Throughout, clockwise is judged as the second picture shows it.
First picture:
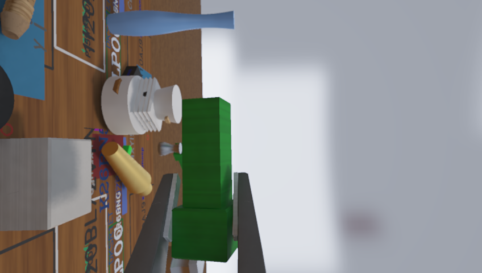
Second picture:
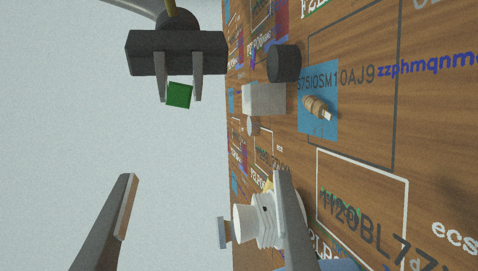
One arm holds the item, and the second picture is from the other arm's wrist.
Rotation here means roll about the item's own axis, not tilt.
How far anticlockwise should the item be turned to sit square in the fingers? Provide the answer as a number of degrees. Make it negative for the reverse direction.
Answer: 13
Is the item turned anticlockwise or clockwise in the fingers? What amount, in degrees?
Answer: clockwise, 13°
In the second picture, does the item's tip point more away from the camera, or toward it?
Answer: toward
